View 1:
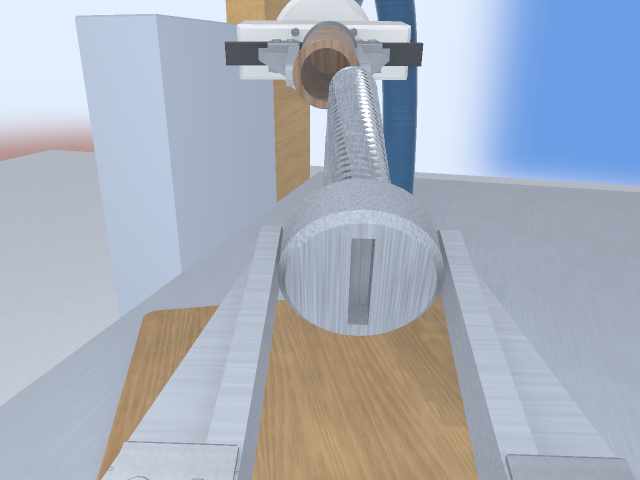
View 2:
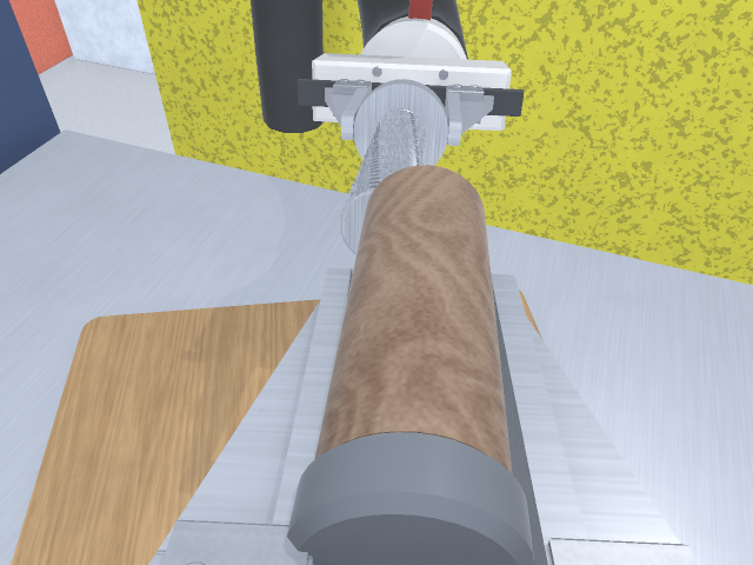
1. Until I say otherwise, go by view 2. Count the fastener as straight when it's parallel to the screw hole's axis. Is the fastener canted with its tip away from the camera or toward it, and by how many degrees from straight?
Tip toward the camera, 11°
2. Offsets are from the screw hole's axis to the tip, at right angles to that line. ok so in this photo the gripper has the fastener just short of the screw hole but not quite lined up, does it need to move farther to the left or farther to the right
farther to the right
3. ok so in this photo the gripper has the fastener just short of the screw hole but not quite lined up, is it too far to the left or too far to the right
too far to the left
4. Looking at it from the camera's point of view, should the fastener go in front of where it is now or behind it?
front
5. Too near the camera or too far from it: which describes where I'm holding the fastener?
Too far from it.
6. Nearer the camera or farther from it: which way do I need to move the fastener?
Nearer the camera.
